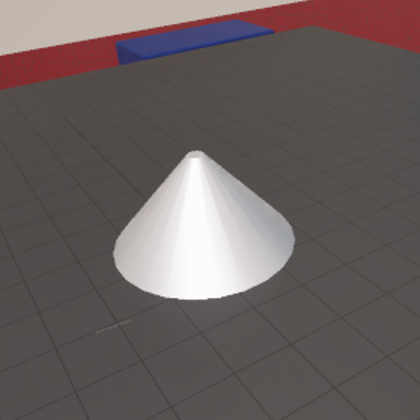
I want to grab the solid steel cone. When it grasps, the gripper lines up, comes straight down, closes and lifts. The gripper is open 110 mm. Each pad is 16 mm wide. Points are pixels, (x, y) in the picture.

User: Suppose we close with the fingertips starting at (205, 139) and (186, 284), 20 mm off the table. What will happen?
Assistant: It slips out of the fingers as they lift.
